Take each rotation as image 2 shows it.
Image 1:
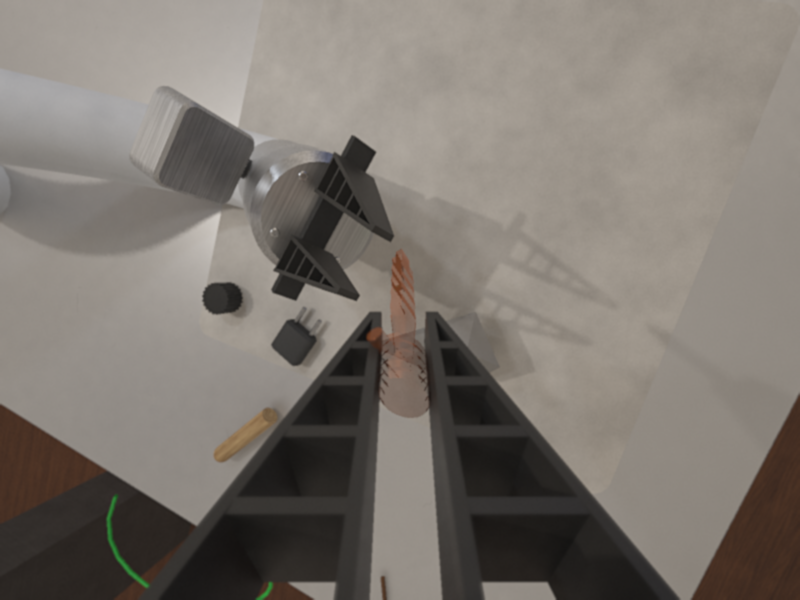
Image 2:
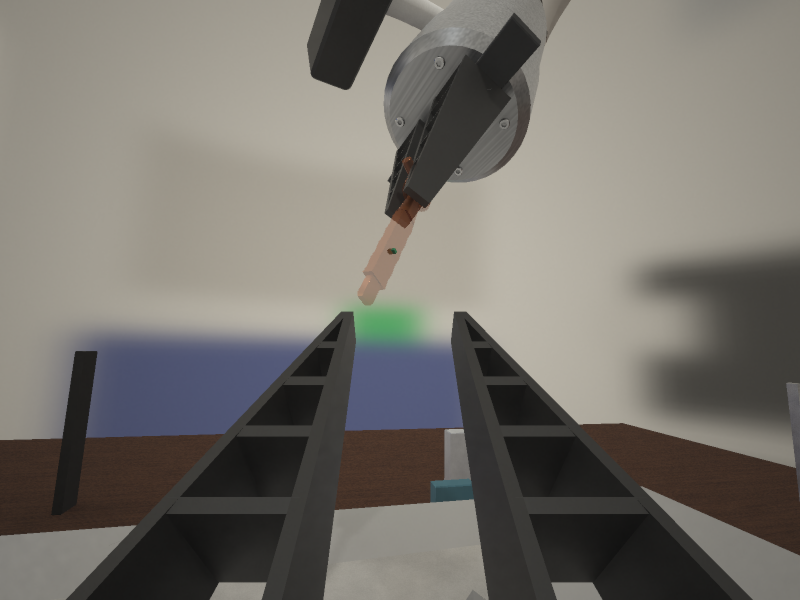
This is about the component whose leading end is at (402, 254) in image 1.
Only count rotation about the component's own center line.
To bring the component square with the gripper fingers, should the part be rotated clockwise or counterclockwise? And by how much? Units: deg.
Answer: Counterclockwise, 30 degrees
